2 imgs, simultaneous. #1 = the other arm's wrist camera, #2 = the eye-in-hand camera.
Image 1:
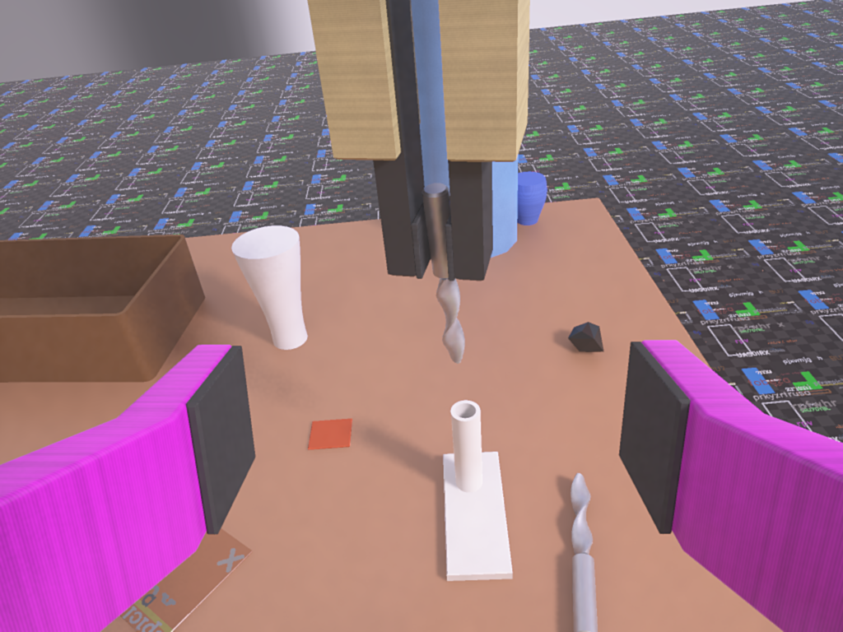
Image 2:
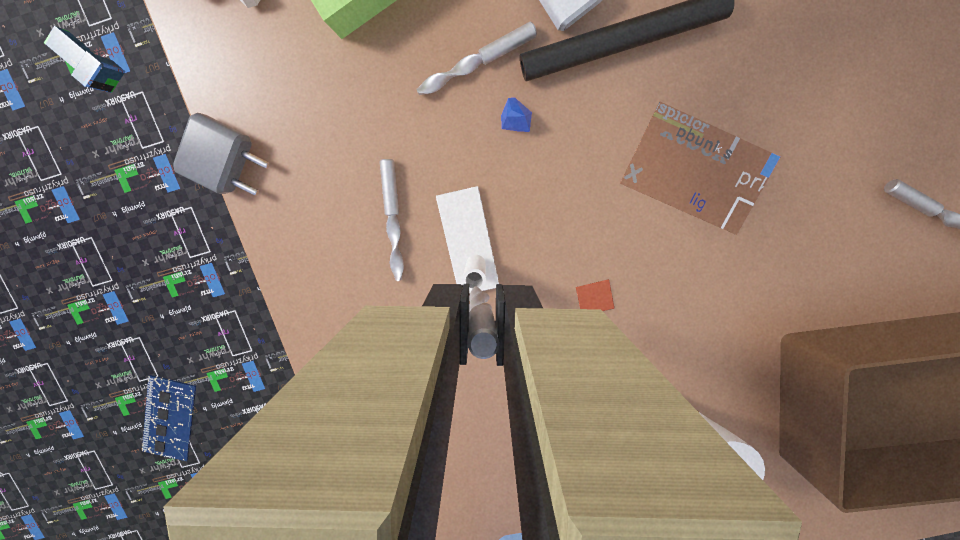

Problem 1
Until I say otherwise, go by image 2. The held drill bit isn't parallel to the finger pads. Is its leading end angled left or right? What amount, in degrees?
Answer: Left, 2 degrees

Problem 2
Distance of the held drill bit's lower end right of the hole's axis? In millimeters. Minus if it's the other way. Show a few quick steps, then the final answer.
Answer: Leading end at (479, 294), hole at (474, 280)
Gap along the axis ≈ 30.9 mm
Pushed straight in, it lands at (479, 280)
Its miss has a component of 5.7 px right
Scale that way ≈ 1.81 px/mm
Offset = 5.7 / 1.81 = 3.1 mm
Final answer: 3.1

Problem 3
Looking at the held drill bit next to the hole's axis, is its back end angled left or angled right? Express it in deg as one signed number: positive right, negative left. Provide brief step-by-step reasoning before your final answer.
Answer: Leading end at (479, 294)
50 mm back along its center line: (481, 320)
If it were straight, that would be at (477, 330)
The difference has a component of 3.9 px right
At about 2.78 px/mm, that's 3.9 / 2.78 = 1.4 mm
Its back end leans asin(1.4 / 50) = 2° that way, so its leading end points left
Final answer: 2

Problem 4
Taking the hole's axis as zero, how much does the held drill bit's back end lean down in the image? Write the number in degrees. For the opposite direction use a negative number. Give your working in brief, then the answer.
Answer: Leading end at (479, 294)
50 mm back along its center line: (481, 320)
If it were straight, that would be at (477, 330)
The difference has a component of 9.8 px up in the image
At about 2.65 px/mm, that's 9.8 / 2.65 = 3.7 mm
Its back end leans asin(3.7 / 50) = 4° that way, so its leading end points down in the image
Final answer: -4
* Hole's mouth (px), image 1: (465, 410)
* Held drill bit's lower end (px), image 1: (455, 356)
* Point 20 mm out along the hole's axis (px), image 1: (463, 376)
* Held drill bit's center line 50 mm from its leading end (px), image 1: (443, 258)
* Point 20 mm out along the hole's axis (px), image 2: (473, 289)
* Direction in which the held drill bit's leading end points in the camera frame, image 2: [-0.01, -0.14, 0.99]
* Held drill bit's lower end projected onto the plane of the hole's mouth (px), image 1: (458, 409)

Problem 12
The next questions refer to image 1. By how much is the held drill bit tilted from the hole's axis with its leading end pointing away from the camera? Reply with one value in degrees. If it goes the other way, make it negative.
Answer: 4
